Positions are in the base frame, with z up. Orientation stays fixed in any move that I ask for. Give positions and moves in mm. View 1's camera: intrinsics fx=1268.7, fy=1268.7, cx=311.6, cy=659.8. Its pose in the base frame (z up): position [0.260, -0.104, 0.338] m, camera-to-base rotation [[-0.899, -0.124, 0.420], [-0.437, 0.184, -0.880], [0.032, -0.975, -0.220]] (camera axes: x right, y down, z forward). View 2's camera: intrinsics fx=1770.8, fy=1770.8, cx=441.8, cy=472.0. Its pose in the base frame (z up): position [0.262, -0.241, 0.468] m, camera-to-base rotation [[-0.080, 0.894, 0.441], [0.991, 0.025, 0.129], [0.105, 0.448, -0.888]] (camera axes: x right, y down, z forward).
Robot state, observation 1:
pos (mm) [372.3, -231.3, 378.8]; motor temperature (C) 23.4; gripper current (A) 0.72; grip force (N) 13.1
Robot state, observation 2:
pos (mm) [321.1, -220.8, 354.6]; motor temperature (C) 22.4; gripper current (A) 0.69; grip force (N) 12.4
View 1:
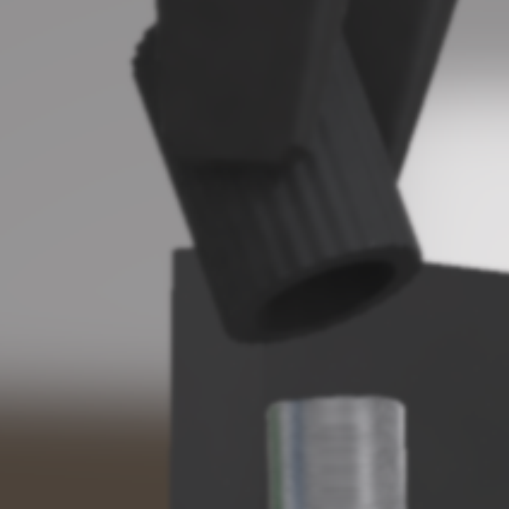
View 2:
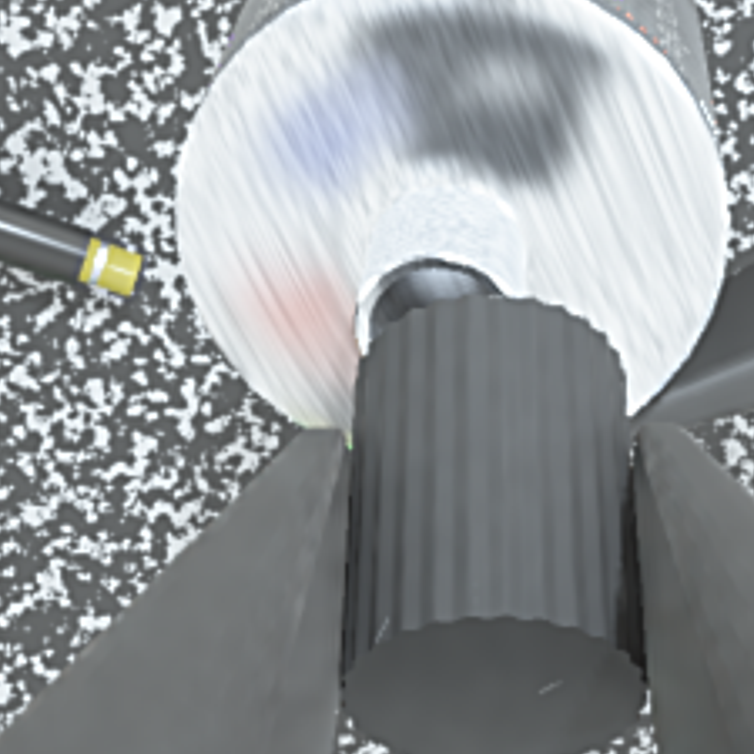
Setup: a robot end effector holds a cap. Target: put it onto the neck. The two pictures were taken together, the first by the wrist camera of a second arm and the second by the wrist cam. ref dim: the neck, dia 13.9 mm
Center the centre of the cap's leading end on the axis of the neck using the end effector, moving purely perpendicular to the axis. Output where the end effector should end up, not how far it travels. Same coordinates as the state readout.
[322.3, -225.3, 353.7]
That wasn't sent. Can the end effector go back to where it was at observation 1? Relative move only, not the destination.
[51.2, -10.5, 24.2]
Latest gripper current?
0.69 A
